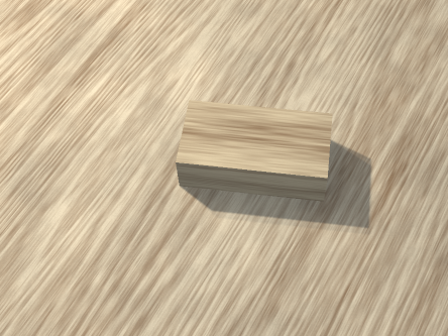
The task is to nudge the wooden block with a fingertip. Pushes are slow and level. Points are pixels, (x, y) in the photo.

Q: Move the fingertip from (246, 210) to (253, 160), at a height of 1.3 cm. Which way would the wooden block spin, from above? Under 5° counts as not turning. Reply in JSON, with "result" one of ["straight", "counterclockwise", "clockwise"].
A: {"result": "straight"}
